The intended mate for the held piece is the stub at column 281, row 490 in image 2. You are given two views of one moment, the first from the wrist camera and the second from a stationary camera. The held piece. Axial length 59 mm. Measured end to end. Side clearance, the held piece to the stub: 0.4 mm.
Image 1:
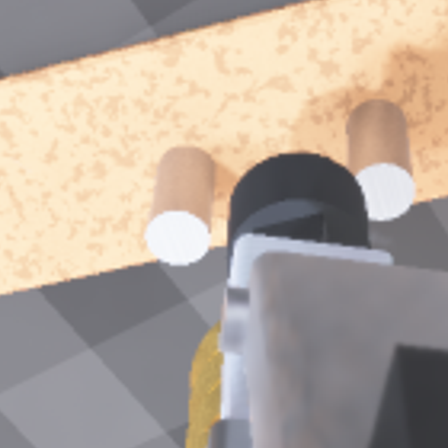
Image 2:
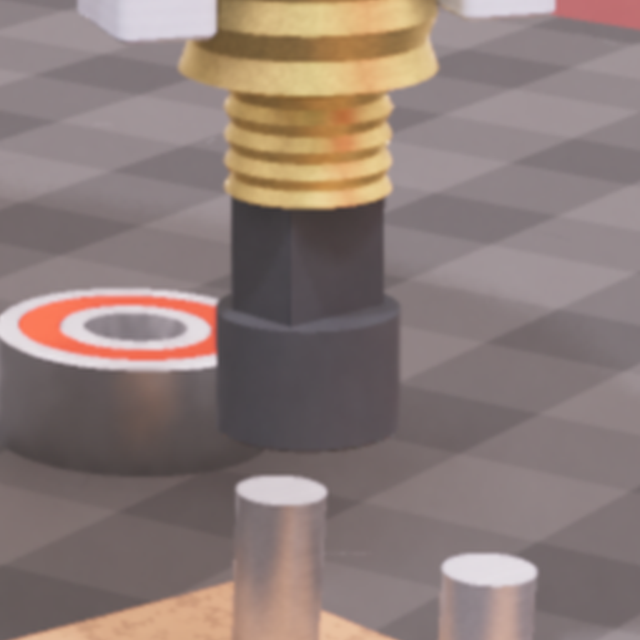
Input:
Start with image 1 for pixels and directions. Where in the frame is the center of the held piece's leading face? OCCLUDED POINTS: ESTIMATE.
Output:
[297, 212]

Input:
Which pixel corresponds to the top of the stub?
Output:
[382, 192]

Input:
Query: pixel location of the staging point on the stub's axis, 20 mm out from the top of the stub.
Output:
[389, 279]

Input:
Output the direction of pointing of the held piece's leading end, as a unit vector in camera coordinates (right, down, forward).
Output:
[-0.01, -0.61, 0.79]

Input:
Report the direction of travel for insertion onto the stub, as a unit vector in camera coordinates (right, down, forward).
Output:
[0.02, -0.63, 0.77]

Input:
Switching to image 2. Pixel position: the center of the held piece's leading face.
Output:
[307, 426]

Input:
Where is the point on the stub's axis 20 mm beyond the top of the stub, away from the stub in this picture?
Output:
[289, 294]

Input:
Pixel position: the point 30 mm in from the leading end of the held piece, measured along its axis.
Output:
[308, 116]

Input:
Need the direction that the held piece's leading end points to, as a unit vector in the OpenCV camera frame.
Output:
[0.00, 0.94, 0.33]

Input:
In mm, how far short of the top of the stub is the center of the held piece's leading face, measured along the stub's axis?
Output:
10 mm

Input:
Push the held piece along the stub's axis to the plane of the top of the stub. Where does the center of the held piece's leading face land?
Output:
[303, 529]

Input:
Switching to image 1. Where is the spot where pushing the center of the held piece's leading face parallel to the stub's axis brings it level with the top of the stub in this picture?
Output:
[298, 169]

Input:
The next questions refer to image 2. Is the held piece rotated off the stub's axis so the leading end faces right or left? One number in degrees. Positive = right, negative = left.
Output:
2.3

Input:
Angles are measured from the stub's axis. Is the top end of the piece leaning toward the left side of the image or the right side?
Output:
Left side

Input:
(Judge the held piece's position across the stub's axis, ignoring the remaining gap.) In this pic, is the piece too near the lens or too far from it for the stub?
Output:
Too near

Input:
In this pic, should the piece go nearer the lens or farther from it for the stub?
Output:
Farther
